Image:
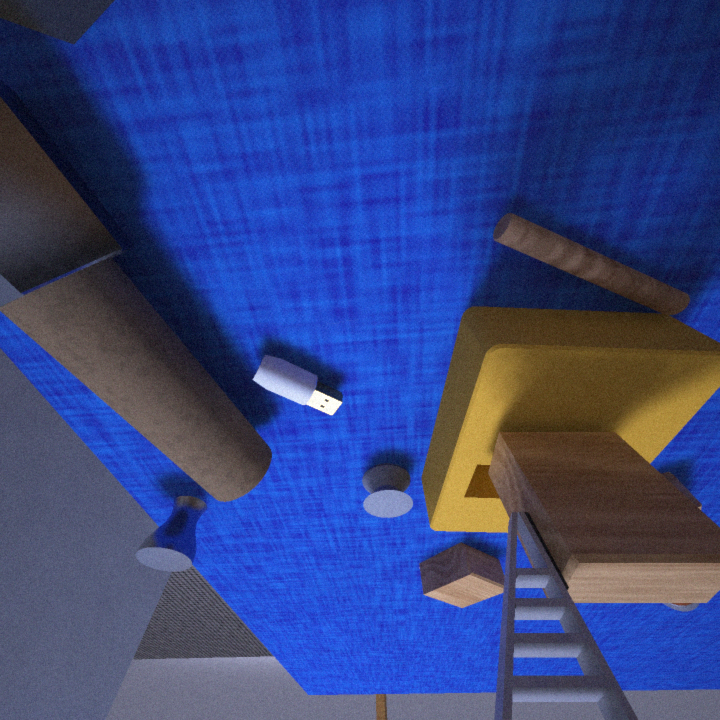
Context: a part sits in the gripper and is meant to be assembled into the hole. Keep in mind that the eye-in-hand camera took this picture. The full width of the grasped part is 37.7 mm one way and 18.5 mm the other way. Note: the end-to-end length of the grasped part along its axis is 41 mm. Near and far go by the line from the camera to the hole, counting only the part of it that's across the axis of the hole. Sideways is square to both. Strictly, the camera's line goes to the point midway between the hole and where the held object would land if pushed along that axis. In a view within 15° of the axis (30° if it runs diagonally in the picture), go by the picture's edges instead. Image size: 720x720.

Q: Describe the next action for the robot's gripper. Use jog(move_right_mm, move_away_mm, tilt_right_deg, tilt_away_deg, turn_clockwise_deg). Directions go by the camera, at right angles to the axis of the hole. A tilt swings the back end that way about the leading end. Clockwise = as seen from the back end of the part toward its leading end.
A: jog(-13.2, 18.7, -4, 6, 2)
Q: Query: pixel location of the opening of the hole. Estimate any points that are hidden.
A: (521, 483)
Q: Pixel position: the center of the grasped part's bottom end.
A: (547, 450)
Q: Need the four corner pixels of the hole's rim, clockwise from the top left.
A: (477, 464), (584, 467), (561, 499), (463, 497)
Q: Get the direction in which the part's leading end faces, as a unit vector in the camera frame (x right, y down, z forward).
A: [0.00, -0.46, 0.89]
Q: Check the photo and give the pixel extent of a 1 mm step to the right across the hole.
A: 2.7
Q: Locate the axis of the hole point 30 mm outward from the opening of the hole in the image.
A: (562, 569)
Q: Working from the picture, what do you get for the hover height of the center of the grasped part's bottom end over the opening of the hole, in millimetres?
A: 2.9 mm
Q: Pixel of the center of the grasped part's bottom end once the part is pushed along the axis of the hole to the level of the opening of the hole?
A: (543, 444)
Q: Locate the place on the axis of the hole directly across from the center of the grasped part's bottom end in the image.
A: (524, 489)
